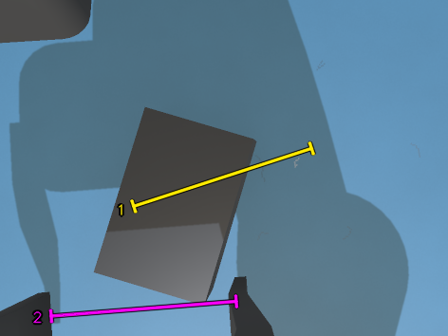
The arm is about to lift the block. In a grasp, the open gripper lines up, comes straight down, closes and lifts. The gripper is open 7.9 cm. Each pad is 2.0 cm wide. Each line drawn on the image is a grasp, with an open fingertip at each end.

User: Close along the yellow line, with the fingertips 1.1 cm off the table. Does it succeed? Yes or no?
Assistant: No
